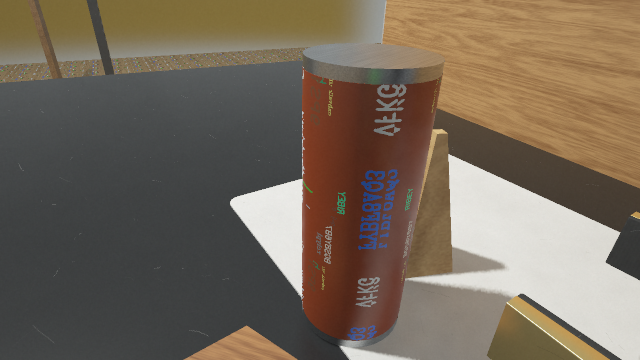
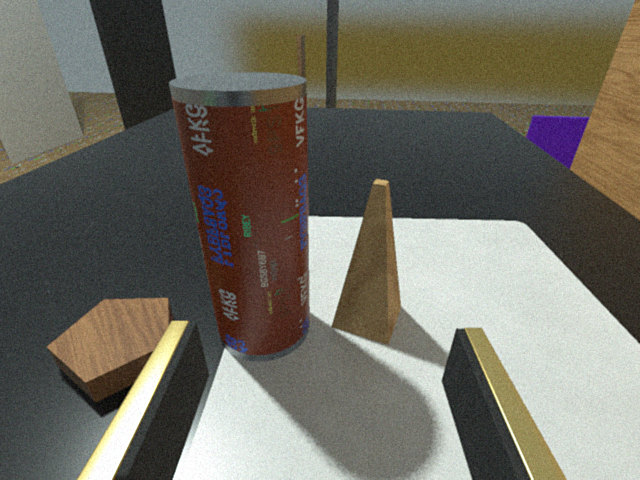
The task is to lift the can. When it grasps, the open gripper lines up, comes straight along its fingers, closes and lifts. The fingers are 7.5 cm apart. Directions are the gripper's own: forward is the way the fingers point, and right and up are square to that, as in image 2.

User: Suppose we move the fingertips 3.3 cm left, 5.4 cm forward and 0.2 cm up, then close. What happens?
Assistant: It slips out as the fingers close.
